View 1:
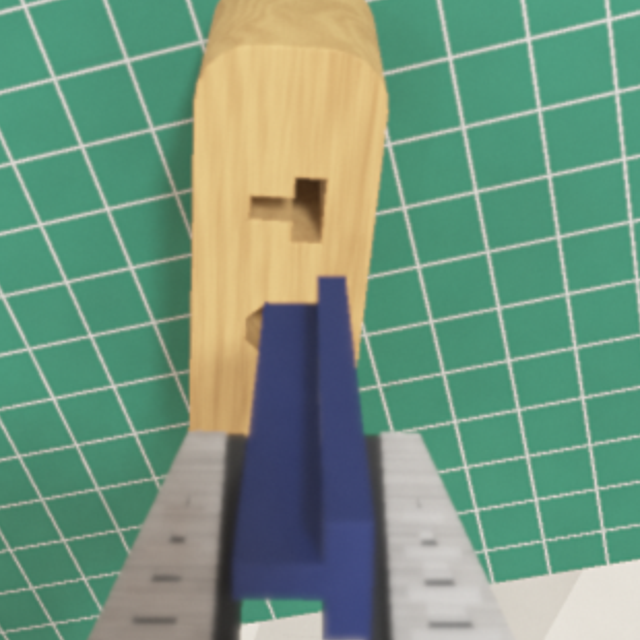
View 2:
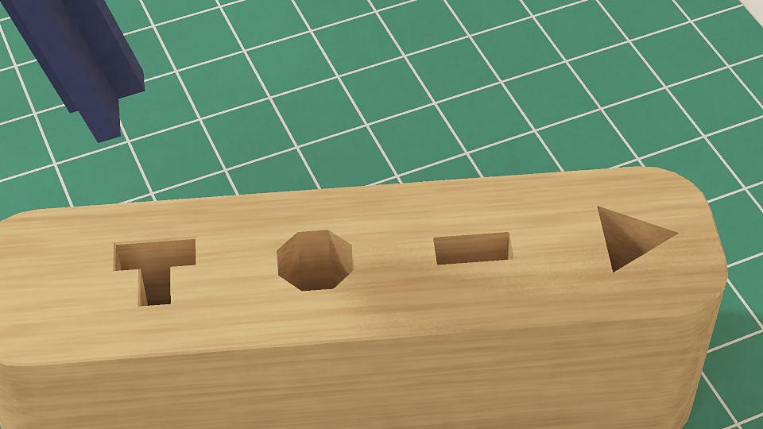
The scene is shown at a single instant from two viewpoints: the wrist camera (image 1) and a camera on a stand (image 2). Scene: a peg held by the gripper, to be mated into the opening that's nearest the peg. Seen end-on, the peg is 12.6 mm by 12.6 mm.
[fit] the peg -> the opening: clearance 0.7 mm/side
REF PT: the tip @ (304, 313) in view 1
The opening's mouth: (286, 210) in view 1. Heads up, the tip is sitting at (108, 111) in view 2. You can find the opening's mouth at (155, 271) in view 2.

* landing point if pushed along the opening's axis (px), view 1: (304, 197)
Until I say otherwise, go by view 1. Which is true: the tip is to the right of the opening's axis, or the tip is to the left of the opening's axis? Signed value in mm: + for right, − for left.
3
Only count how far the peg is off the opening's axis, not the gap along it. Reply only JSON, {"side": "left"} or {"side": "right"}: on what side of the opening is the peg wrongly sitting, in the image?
{"side": "right"}
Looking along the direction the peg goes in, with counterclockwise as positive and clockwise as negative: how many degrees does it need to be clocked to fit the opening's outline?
-4°
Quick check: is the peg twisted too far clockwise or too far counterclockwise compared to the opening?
counterclockwise
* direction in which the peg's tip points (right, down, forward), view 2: [0.25, 0.59, 0.77]
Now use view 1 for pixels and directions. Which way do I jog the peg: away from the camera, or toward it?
away
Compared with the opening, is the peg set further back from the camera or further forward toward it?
Further forward
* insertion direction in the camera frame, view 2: [0.01, 0.65, 0.76]
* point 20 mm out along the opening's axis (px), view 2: (140, 196)
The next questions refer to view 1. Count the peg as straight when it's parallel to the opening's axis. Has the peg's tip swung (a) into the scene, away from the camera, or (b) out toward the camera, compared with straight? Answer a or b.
a
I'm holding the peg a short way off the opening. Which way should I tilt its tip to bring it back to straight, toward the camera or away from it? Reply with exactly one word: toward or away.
toward
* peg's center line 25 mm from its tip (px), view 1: (304, 382)
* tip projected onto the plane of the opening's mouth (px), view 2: (138, 258)
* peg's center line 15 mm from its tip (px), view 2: (70, 46)
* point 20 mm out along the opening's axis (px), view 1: (284, 268)
